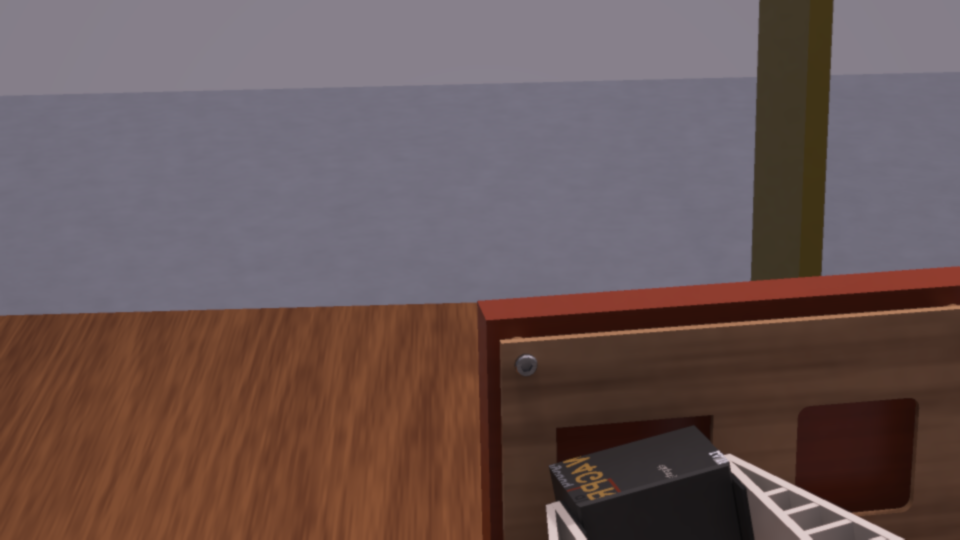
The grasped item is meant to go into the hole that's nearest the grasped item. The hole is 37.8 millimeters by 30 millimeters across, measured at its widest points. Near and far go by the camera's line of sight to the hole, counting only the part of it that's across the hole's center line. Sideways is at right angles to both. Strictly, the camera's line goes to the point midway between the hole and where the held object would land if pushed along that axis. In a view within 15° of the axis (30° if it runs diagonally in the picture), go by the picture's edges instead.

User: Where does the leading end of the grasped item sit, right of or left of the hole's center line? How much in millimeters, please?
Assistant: 2.9 mm left
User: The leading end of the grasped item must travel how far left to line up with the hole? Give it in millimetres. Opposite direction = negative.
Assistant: -2.9
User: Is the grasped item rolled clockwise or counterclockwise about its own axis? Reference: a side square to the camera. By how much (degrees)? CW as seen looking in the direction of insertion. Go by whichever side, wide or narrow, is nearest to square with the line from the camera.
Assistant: 25 degrees clockwise
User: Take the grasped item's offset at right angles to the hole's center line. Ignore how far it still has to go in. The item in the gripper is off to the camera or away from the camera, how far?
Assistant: To the camera, 2.6 mm.
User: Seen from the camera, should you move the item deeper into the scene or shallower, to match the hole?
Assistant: Deeper
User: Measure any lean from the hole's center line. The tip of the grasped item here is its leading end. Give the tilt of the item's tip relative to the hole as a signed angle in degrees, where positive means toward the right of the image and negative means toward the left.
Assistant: -5°
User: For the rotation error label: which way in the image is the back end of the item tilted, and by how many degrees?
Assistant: Right, 5°
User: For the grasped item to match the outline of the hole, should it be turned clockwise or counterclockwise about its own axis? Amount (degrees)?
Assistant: 10 degrees clockwise
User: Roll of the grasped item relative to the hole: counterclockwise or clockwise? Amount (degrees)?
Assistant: 10 degrees counterclockwise
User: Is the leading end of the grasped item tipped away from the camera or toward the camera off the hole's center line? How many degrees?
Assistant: 2 degrees away
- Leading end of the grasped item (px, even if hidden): (631, 498)
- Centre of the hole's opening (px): (634, 479)
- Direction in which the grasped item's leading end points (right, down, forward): [-0.22, -0.25, 0.94]
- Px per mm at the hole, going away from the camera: 3.7
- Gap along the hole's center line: 11.7 mm
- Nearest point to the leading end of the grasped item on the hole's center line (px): (646, 500)
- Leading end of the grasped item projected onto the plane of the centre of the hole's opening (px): (619, 476)
